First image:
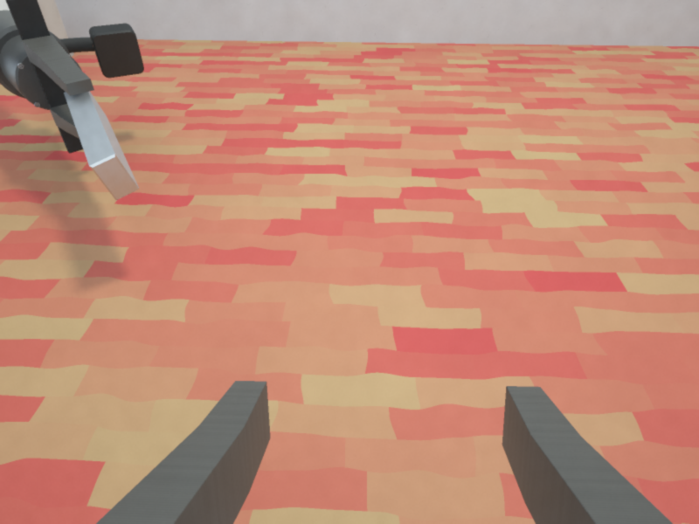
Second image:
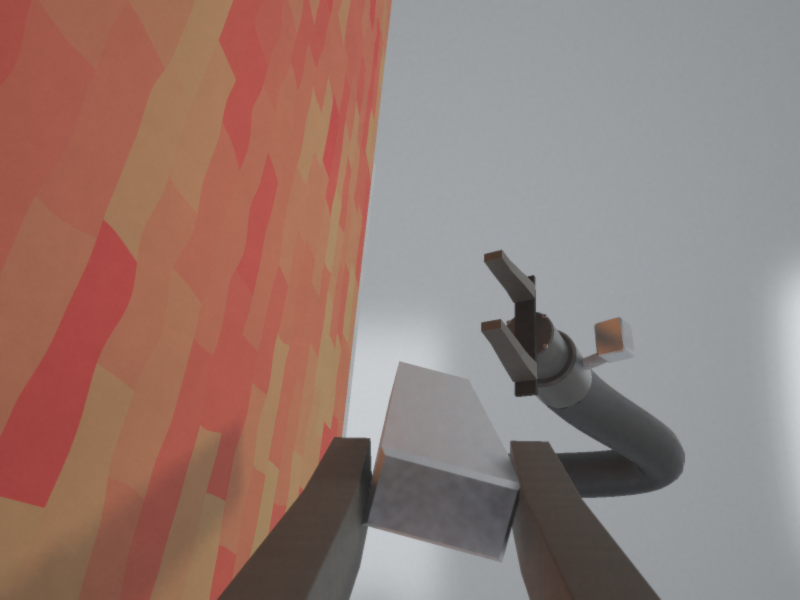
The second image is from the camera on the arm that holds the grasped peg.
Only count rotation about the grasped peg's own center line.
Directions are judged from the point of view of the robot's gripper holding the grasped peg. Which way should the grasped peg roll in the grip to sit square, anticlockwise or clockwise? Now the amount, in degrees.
anticlockwise, 15 degrees

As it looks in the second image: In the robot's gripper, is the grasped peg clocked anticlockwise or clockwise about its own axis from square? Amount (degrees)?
clockwise, 15 degrees

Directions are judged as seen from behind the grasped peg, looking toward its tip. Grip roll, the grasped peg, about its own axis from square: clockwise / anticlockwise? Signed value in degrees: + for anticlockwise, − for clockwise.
-15

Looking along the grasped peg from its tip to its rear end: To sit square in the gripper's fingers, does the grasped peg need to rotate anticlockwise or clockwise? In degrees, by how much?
clockwise, 15 degrees
